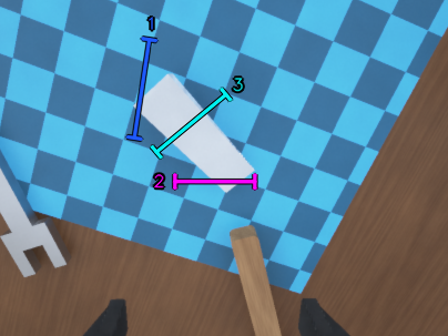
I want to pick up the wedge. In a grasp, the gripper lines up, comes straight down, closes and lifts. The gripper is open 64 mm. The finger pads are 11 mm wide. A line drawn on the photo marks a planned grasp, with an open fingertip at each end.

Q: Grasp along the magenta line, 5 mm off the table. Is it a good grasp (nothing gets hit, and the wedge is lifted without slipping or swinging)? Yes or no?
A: No
